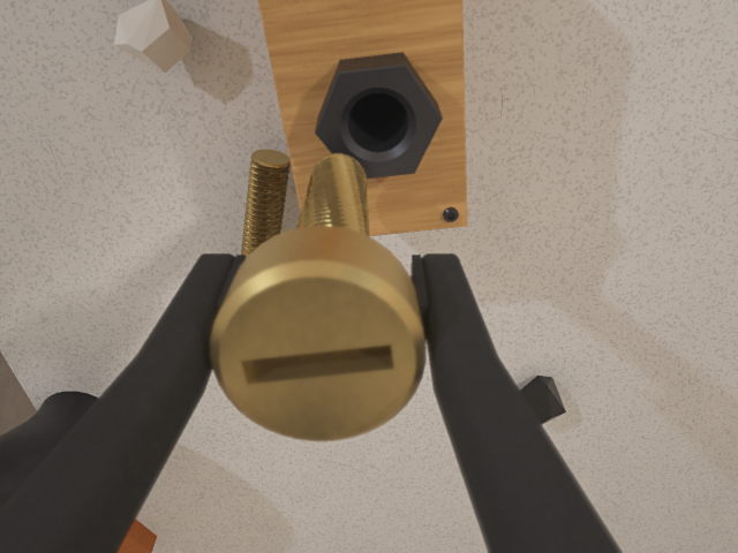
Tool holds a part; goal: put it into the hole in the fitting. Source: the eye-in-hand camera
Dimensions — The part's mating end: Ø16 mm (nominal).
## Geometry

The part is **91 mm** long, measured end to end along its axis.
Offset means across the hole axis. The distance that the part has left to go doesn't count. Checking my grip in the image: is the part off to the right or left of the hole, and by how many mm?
Left, 10 mm

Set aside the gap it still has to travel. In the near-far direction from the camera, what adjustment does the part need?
Move it nearer the camera.

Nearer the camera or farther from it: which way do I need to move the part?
Nearer the camera.

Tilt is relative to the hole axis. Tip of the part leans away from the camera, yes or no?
Yes
